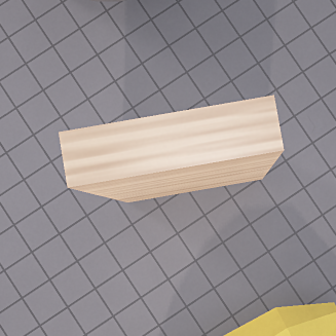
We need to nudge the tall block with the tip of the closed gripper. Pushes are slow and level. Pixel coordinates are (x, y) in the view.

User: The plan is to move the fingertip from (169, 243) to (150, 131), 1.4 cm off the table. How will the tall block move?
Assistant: It slides, and turns clockwise by about 55° (seen from above).
